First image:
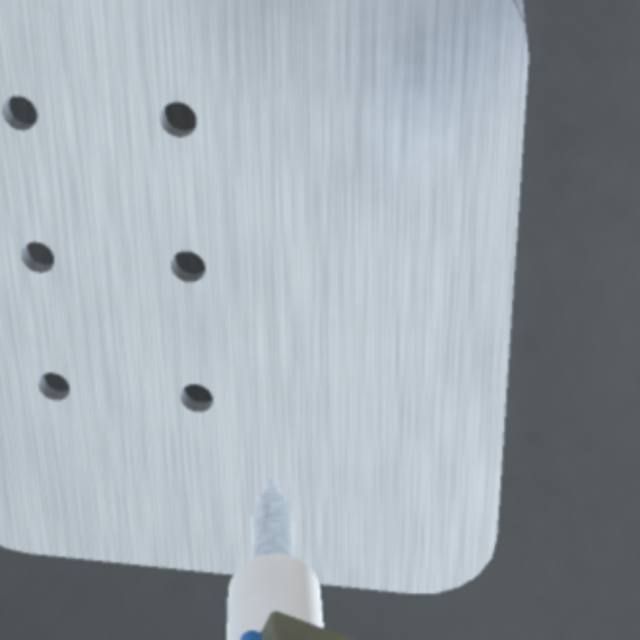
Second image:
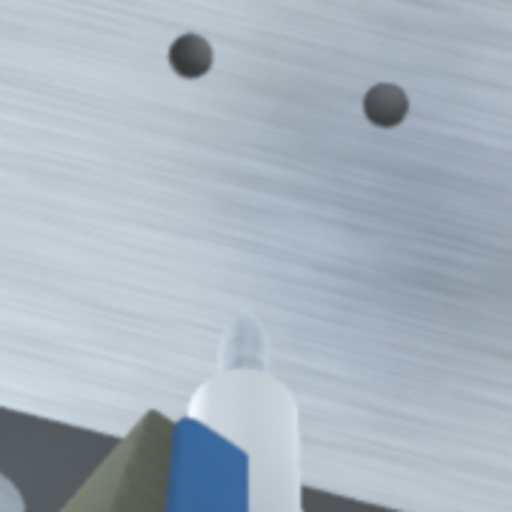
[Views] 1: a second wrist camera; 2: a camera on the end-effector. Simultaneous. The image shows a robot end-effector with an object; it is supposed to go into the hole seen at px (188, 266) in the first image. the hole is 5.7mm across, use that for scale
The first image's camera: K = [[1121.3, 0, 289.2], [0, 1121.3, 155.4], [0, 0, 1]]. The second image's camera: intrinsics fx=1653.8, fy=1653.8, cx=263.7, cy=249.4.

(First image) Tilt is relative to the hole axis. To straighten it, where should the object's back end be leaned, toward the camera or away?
It should be leaned away from the camera.
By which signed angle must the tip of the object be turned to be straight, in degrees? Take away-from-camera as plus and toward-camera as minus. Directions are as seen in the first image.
-11°
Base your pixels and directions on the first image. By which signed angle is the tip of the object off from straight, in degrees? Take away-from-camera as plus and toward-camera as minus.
+11°
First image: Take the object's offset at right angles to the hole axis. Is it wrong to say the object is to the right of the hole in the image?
No
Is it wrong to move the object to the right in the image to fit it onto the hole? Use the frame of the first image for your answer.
Yes
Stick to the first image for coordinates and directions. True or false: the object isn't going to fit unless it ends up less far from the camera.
True
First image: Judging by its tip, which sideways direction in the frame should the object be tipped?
Right
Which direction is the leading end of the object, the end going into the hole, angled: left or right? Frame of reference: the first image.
left
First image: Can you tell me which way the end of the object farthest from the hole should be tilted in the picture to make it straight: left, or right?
Left
